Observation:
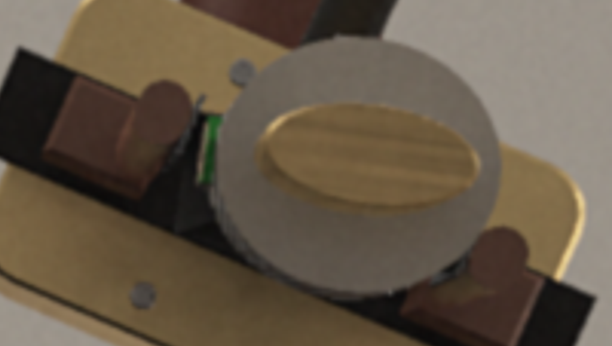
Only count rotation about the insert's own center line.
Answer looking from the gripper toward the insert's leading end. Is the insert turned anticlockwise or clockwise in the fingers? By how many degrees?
16° clockwise

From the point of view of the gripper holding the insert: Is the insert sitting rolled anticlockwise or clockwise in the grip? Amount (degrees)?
16° clockwise
